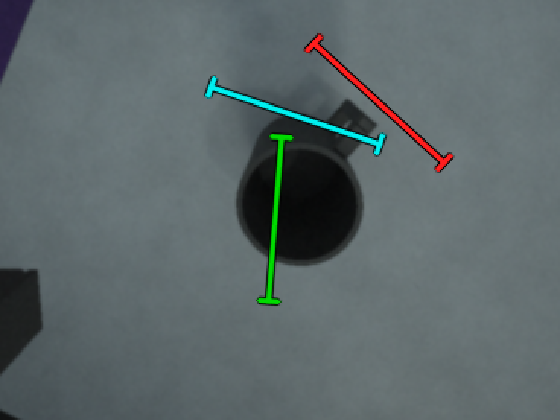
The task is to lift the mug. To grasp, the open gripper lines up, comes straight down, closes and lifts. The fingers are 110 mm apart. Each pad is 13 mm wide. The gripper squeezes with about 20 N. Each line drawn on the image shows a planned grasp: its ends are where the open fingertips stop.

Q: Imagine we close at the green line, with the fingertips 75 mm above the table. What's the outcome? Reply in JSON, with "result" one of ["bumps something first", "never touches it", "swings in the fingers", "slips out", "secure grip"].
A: {"result": "bumps something first"}
